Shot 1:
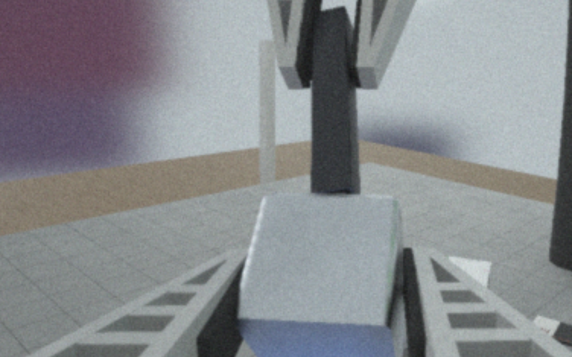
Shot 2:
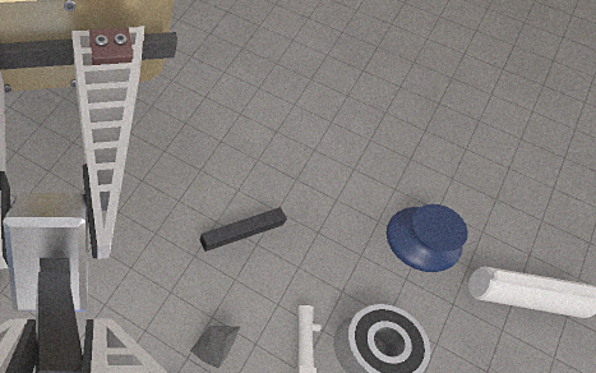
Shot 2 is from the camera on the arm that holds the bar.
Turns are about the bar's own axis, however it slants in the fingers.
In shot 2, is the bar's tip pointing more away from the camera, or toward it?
away
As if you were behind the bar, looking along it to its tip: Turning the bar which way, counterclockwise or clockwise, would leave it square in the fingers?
counterclockwise
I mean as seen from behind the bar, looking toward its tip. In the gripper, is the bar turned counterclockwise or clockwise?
clockwise
